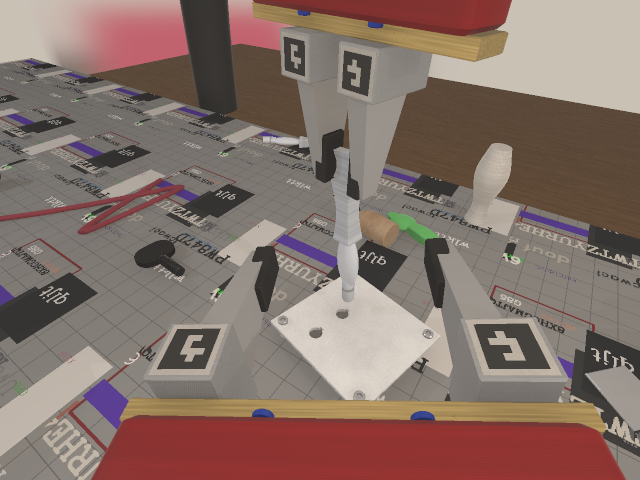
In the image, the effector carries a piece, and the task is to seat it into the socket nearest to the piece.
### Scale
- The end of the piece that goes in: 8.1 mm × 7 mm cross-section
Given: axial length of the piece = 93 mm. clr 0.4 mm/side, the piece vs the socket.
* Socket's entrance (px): [342, 313]
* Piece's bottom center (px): [348, 298]
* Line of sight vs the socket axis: 40 degrees
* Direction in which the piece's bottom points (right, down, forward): [0.05, 0.81, 0.58]
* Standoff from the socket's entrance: 11 mm
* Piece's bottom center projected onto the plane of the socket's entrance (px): [346, 310]

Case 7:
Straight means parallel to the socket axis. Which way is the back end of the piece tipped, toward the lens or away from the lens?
Away from the lens

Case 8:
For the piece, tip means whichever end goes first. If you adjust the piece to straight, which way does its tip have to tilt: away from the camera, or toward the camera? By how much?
Away from the camera, 2 degrees

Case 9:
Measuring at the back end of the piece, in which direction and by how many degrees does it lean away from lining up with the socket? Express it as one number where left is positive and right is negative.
+5°

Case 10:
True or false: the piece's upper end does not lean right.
true

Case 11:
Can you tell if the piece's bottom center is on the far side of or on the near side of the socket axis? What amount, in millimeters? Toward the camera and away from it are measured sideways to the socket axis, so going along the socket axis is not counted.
Far side, 3 mm
